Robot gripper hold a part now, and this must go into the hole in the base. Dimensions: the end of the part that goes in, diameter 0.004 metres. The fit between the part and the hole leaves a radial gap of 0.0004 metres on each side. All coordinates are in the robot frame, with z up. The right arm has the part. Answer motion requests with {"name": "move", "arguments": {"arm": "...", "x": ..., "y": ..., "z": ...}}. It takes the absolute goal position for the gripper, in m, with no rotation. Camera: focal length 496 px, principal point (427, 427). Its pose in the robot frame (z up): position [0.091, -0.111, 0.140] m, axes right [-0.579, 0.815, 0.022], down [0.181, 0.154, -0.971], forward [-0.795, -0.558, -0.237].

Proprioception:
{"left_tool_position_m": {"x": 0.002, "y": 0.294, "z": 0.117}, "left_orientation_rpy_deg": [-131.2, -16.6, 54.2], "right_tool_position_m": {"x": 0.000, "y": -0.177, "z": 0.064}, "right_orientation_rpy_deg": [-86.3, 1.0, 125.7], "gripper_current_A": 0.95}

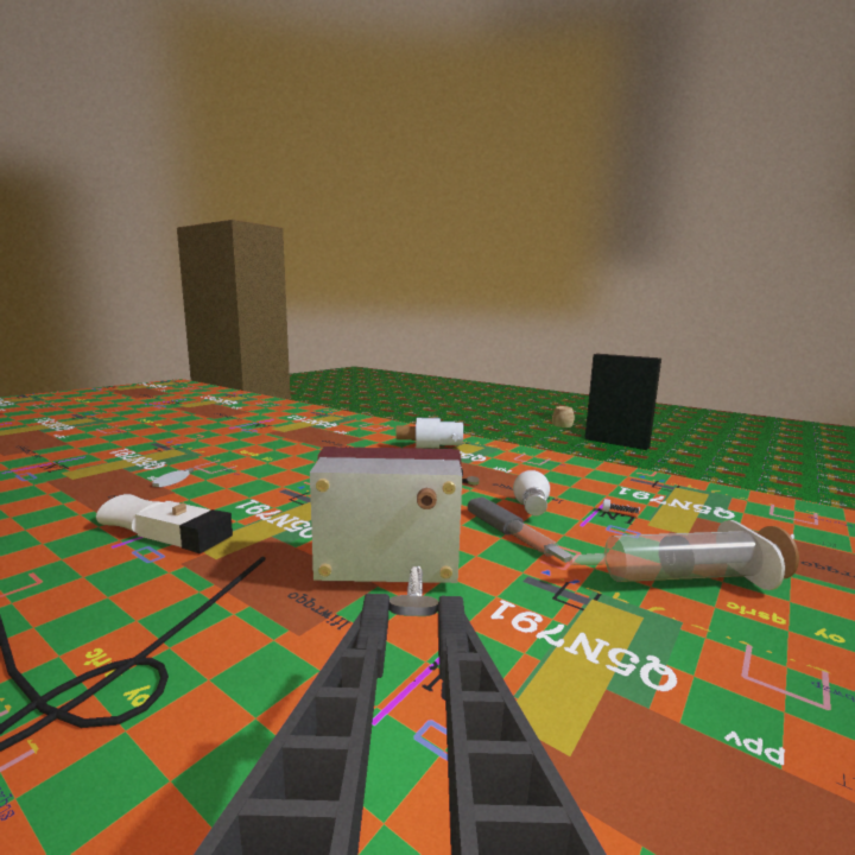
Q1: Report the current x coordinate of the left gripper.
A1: 0.002 m
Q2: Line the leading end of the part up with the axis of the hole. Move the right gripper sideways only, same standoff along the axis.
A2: {"name": "move", "arguments": {"arm": "right", "x": -0.002, "y": -0.174, "z": 0.066}}
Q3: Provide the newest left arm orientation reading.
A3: [-131.2, -16.6, 54.2]
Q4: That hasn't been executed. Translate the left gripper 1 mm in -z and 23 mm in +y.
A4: {"name": "move", "arguments": {"arm": "left", "x": 0.002, "y": 0.317, "z": 0.116}}
